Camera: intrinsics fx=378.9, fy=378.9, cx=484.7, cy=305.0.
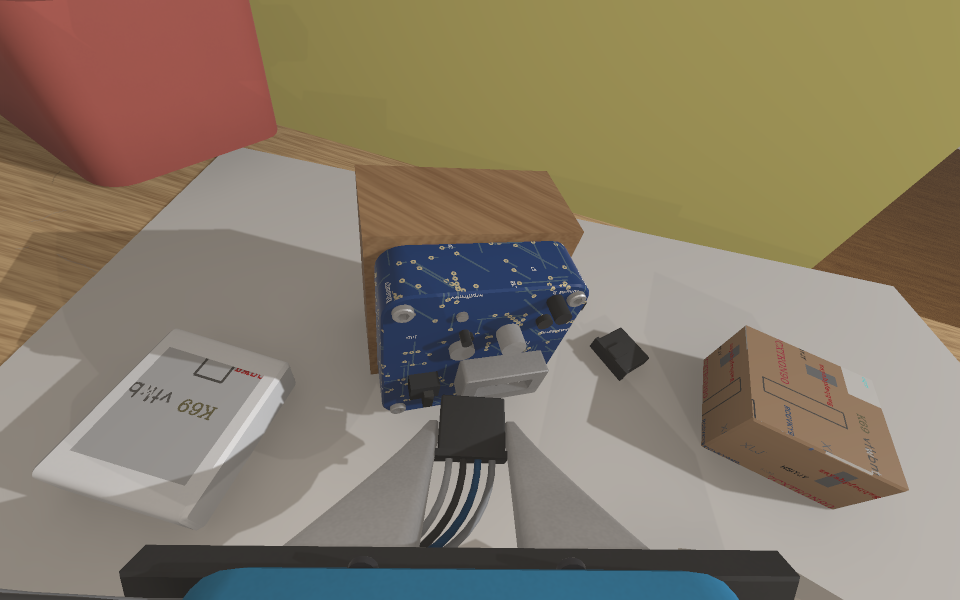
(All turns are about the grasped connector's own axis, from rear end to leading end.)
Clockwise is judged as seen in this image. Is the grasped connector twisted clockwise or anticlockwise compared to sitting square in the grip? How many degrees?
Clockwise, 6.4°
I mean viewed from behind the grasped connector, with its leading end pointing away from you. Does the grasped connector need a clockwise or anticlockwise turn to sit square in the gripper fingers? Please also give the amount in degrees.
Anticlockwise, 6.4°
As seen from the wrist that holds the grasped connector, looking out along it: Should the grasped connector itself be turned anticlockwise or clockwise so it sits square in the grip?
Anticlockwise
